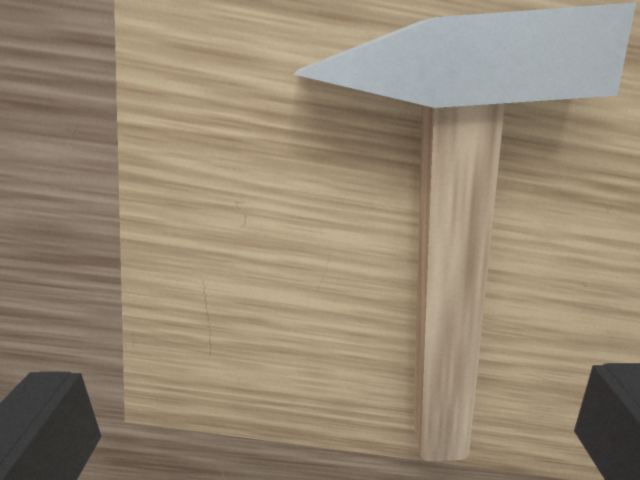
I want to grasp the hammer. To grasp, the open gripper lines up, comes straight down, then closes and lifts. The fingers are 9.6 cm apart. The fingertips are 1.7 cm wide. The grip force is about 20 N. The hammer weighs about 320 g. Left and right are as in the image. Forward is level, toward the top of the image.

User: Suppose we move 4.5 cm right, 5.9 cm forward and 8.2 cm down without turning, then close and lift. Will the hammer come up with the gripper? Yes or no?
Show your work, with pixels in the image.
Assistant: Open fingertips: (323, 64) and (636, 55)
Their height above the table: 0.4 cm
Way in: a finger hits the hammer at (322, 62).
Answer: No

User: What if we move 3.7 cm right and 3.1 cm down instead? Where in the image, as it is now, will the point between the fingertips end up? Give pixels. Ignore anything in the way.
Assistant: (474, 313)

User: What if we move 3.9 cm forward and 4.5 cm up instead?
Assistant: (352, 466)

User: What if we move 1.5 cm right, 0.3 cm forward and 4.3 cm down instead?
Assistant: (385, 280)

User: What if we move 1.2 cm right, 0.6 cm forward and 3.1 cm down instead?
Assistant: (377, 293)

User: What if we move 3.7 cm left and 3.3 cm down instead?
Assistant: (191, 307)

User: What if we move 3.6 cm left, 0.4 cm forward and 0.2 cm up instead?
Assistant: (143, 391)

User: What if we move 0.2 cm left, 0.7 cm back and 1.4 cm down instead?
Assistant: (325, 378)

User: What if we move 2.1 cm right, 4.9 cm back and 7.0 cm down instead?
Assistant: (383, 362)
